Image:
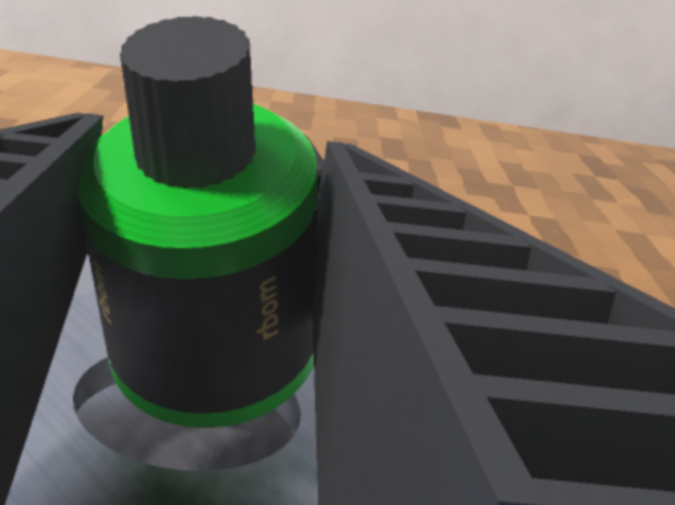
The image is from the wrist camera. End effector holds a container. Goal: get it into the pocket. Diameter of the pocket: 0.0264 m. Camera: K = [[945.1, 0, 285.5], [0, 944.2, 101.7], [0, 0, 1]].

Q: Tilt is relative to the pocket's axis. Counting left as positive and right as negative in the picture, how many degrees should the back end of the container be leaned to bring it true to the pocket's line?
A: -9°
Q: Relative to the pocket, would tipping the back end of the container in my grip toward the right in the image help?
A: Yes
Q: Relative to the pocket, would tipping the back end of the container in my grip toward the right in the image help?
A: Yes
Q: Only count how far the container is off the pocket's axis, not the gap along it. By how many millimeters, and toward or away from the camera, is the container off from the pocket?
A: 1.7 mm away from the camera.
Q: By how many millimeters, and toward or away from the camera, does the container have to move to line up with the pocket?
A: 1.7 mm toward the camera.
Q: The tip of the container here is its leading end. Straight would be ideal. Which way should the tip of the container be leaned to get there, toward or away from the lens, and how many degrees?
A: Toward the lens, 20°
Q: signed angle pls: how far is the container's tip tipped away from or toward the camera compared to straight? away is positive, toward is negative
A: +20°
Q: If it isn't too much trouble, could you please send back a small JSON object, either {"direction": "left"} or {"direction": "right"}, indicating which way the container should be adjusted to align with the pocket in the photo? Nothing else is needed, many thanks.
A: {"direction": "left"}
